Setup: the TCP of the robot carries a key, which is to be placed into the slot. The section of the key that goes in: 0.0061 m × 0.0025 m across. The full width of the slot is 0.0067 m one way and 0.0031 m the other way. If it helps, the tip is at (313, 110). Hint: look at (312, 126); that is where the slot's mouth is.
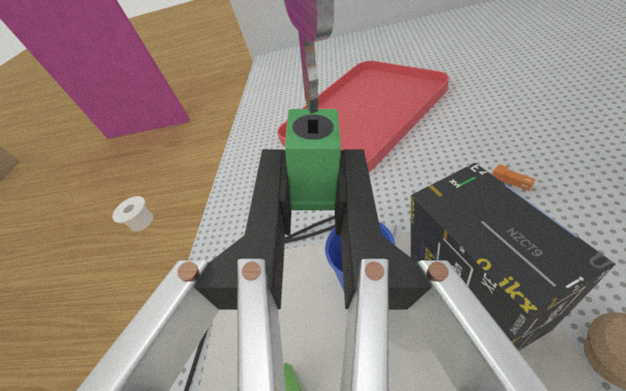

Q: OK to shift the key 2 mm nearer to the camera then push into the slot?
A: Not yet. Tilt the key's tail end 4° to the right, pivoting on its tip. Twist it 21° clockwise, as seen from its tail end. Then make that move, and slide it straight in.
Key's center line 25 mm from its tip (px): (305, 15)
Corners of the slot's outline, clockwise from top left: (307, 119), (318, 119), (318, 133), (307, 133)
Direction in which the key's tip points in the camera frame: [0.07, 0.65, 0.76]
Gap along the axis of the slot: 4 mm
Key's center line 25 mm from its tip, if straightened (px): (313, 15)
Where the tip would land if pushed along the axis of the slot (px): (313, 122)
